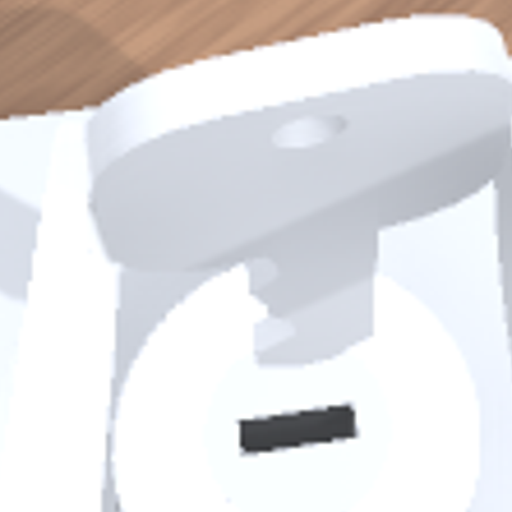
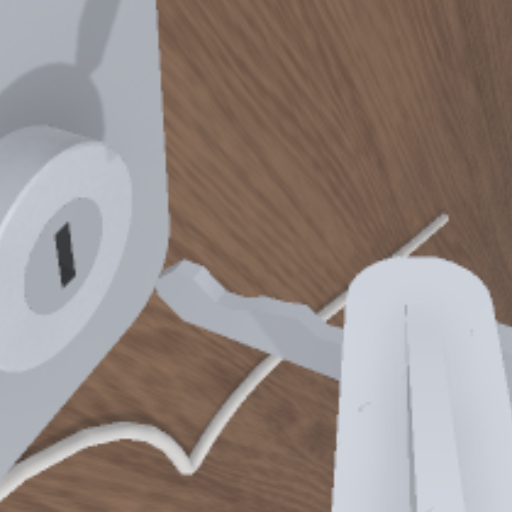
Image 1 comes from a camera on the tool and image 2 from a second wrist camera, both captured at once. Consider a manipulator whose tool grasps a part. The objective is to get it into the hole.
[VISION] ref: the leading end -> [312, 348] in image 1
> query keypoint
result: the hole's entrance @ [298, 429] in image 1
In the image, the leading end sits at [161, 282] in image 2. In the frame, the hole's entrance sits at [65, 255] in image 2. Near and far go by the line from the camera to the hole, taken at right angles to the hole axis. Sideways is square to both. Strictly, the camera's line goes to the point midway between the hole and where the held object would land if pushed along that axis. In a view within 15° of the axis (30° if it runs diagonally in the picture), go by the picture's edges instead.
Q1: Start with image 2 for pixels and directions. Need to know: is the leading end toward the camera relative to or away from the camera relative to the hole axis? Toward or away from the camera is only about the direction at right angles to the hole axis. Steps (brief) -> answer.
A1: Image 2: leading end at [161, 282], hole at [65, 255]
Image 1: leading end at [312, 348], hole at [298, 429]
Let g be the gap along the axis, d the offset away from image 2's camera, and s the offset downward in image 2
s ≈ -0.5 mm
In image 2 it looks 11.1 mm out along the axis: 0.87 g + 0.49 d = 11.1
In image 1 it looks 0.7 mm across the axis (right is positive): 0.63 d + 0.78 s = 0.7
Solving: g = 11.8 mm, d = 1.7 mm
Final answer: Away
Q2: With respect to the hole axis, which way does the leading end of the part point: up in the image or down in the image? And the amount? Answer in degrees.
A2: 2° up
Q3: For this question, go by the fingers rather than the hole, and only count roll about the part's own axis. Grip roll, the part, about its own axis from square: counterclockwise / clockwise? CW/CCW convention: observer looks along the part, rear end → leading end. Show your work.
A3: Across its leading end, its midline runs from [156, 288] to [167, 276]
Square in the fingers, that would run from [156, 286] to [167, 277]
So it's rolled about 10° counterclockwise
Final answer: Counterclockwise
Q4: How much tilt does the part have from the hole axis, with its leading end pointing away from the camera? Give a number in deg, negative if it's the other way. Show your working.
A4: Leading end at [161, 282]
20 mm back along its center line: [310, 337]
If it were straight, that would be at [318, 332]
The difference has a component of 4.7 px toward the camera
At about 2.32 px/mm, that's 4.7 / 2.32 = 2.0 mm
Its rear end leans asin(2.0 / 20) = 6° that way, so its leading end points away from the camera
Final answer: 6
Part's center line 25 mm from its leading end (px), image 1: [308, 234]
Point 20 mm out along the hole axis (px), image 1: [304, 325]
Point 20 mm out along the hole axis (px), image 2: [217, 304]
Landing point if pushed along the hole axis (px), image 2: [73, 253]
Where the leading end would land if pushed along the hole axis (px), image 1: [308, 407]
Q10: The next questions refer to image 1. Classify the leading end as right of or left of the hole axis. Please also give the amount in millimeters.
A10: 0.6 mm right
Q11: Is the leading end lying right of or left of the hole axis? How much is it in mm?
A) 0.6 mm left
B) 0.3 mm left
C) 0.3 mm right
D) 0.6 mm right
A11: D
